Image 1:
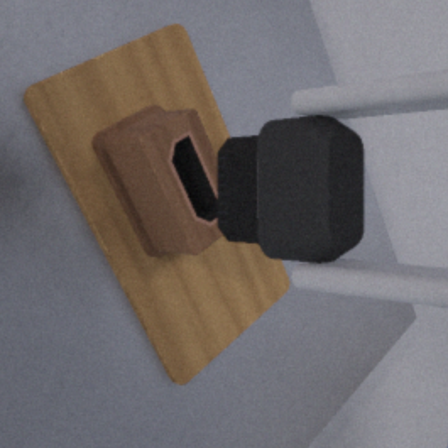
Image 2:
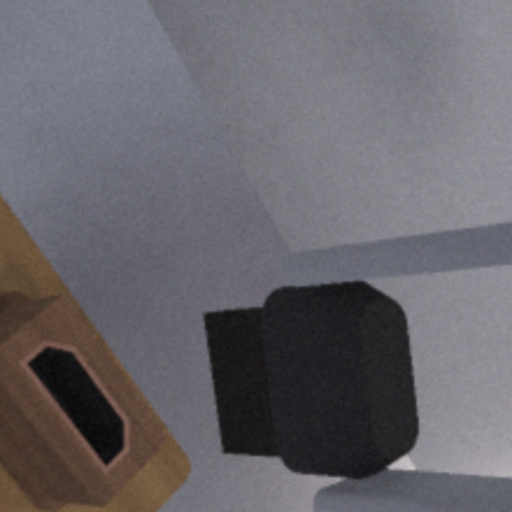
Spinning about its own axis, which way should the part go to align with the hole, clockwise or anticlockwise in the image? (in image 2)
It should go anticlockwise.

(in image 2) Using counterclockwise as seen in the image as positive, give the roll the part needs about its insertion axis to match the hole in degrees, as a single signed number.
29

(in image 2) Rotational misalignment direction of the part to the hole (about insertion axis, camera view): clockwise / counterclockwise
clockwise

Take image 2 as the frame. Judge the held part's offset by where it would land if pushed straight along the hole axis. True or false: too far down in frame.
False

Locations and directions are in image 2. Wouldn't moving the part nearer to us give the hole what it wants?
Yes

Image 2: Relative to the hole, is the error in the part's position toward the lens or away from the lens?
Away from the lens
